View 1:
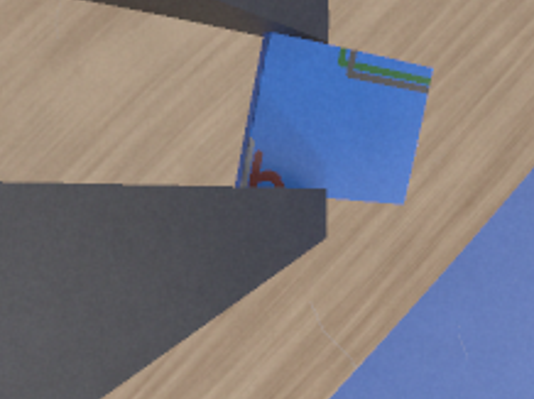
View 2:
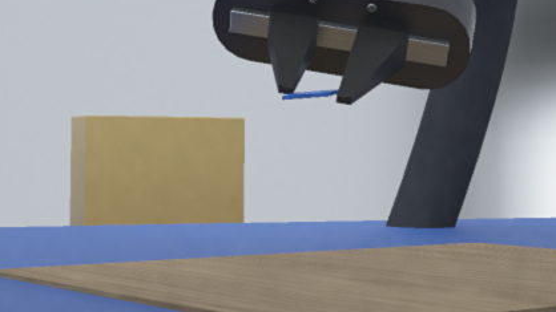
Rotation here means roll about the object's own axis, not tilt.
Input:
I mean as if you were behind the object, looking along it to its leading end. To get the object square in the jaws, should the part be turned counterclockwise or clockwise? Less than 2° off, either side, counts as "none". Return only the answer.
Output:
counterclockwise
